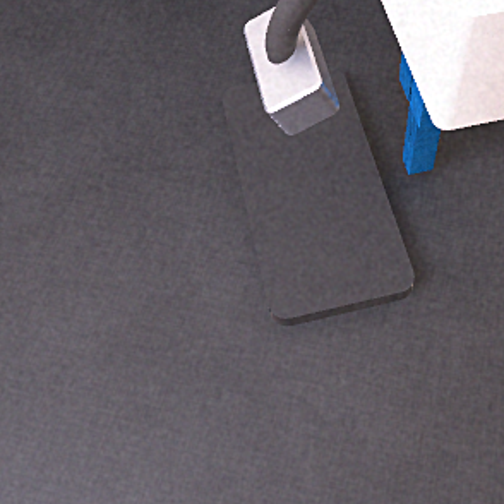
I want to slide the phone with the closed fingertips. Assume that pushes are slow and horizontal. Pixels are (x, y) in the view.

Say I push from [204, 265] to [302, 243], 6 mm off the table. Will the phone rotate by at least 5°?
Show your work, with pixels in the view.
In the view, it goes mostly right.
The center of mass is at [310, 184].
The push's line passes below the center of mass.
Pushing right, below the center of mass, turns it counterclockwise.
Answer: Yes
